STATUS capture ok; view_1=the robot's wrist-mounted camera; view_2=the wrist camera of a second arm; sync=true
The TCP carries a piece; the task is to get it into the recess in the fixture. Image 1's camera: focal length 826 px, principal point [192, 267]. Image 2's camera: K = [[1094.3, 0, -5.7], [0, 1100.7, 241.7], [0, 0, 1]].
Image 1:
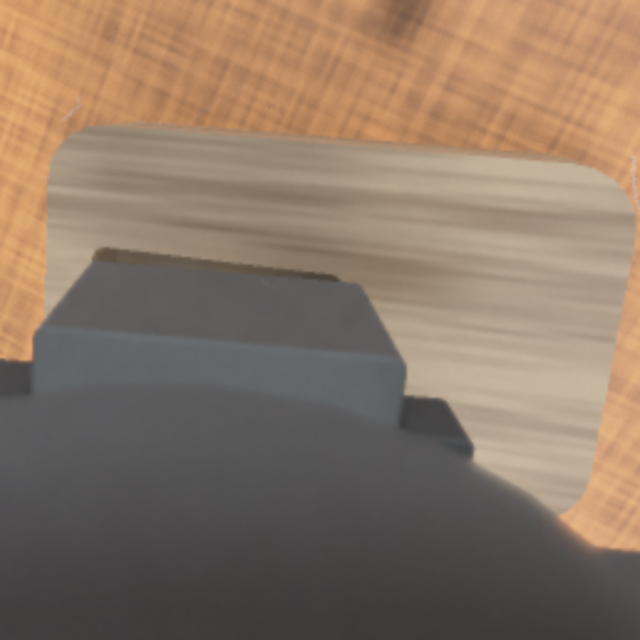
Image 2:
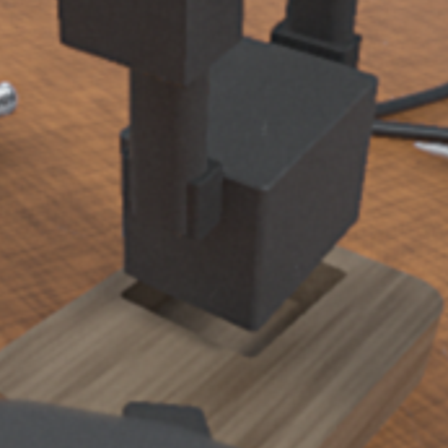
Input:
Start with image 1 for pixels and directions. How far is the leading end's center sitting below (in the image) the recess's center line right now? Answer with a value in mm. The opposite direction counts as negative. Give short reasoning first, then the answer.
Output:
Leading end at [217, 366], recess at [207, 351]
Gap along the axis ≈ 15.1 mm
Pushed straight in, it lands at [234, 343]
Its miss has a component of 9.5 px toward the top of the picture
Scale that way ≈ 4.56 px/mm
Offset = 9.5 / 4.56 = 2.1 mm
Answer: -2.1
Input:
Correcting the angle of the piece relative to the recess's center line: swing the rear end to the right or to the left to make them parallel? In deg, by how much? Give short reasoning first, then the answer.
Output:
Leading end at [217, 366]
10 mm back along its center line: [215, 386]
If it were straight, that would be at [204, 384]
The difference has a component of 11.1 px to the right
At about 5.45 px/mm, that's 11.1 / 5.45 = 2.0 mm
Its rear end leans asin(2.0 / 10) = 12° that way, so its leading end points to the left
Answer: 12° left
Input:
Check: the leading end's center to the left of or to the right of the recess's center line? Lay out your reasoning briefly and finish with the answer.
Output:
Leading end at [217, 366], recess at [207, 351]
Gap along the axis ≈ 15.1 mm
Pushed straight in, it lands at [234, 343]
Its miss has a component of 26.8 px to the right
Scale that way ≈ 4.68 px/mm
Offset = 26.8 / 4.68 = 5.7 mm
Answer: right
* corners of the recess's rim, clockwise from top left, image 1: [92, 245], [344, 276], [324, 458], [86, 417]
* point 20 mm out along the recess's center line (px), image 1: [181, 383]
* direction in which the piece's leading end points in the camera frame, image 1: [0.06, -0.23, 0.97]
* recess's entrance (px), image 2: [236, 283]
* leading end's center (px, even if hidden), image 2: [242, 245]
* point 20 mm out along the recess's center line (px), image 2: [248, 217]
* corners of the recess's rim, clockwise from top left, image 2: [116, 295], [222, 221], [350, 272], [252, 360]
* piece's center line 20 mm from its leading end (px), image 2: [246, 181]
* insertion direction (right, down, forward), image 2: [-0.04, 0.86, 0.52]
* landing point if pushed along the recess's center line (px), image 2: [233, 296]
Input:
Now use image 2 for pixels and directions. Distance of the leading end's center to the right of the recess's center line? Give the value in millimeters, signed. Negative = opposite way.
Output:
-0.1
